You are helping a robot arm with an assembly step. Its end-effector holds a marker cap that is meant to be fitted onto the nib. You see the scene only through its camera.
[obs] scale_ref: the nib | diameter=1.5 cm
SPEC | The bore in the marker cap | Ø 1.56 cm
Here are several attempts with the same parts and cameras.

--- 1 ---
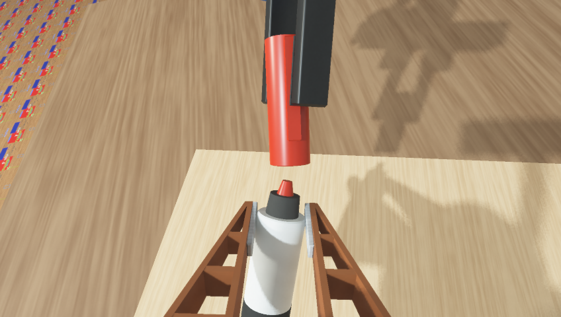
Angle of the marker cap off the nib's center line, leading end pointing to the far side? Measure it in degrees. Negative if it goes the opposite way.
0
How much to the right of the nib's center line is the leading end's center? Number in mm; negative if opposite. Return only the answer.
0
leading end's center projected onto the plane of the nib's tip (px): [287, 180]

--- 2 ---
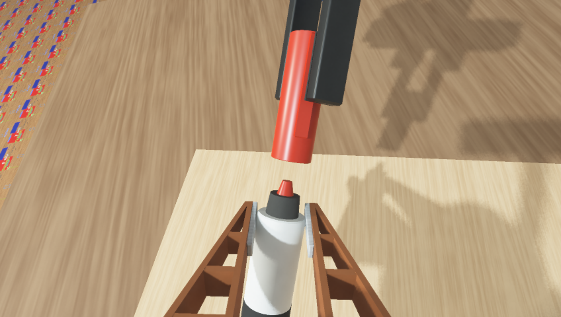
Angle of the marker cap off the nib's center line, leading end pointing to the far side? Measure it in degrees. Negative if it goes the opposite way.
0
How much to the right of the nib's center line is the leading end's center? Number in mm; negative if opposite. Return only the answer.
0
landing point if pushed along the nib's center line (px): [287, 180]

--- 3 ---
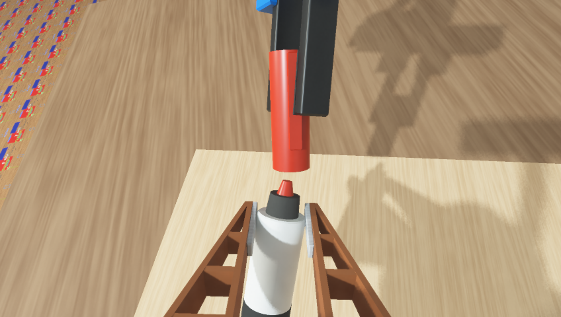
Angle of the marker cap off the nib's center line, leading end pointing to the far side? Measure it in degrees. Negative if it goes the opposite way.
+6
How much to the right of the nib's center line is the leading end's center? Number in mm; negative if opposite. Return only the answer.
+1
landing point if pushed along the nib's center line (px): [289, 176]

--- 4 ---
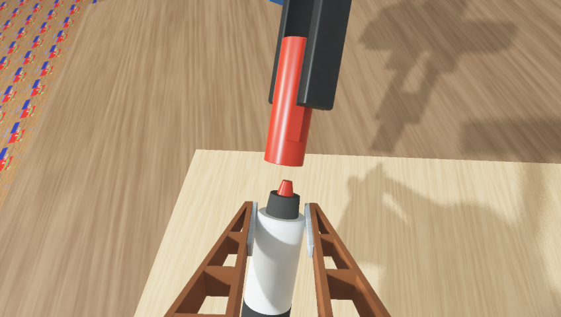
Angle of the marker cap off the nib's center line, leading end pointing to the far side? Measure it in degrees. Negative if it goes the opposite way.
0
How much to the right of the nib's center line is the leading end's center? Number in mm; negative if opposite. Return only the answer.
-3
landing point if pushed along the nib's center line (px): [280, 178]

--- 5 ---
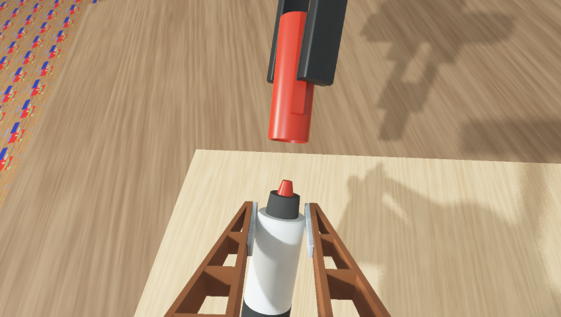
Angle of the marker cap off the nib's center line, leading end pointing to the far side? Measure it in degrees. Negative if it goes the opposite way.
-8
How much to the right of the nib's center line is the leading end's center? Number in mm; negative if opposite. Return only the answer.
-2
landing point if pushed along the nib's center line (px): [281, 180]

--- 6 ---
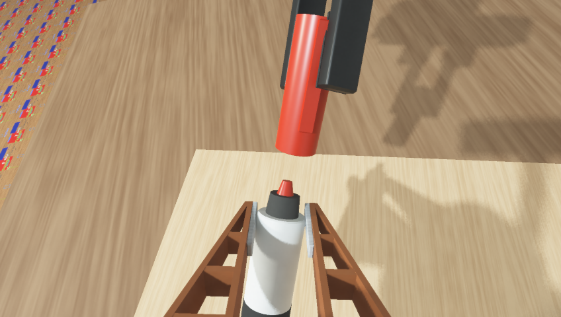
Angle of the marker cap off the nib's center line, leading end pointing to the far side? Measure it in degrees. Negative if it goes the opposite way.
+12
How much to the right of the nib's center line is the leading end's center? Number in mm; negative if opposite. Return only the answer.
+1
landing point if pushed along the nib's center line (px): [290, 182]

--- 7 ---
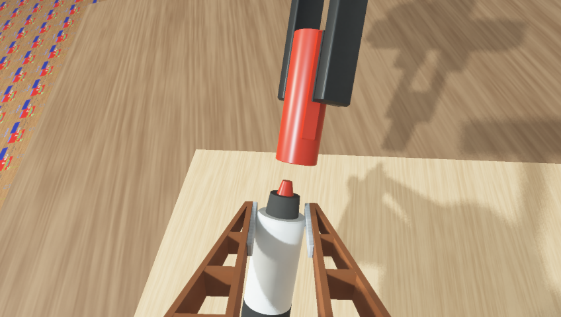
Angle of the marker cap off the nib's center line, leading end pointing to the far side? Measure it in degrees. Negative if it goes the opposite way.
0
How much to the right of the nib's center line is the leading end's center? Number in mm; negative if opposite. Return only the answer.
+2
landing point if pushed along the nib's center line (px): [292, 183]

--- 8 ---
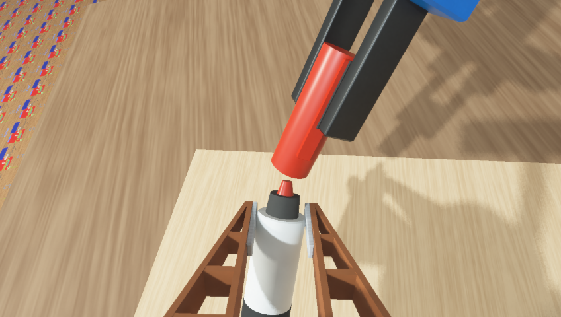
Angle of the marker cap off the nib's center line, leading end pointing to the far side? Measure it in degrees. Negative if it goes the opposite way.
+20
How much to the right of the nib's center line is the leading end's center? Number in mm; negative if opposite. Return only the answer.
0
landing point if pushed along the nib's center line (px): [287, 180]
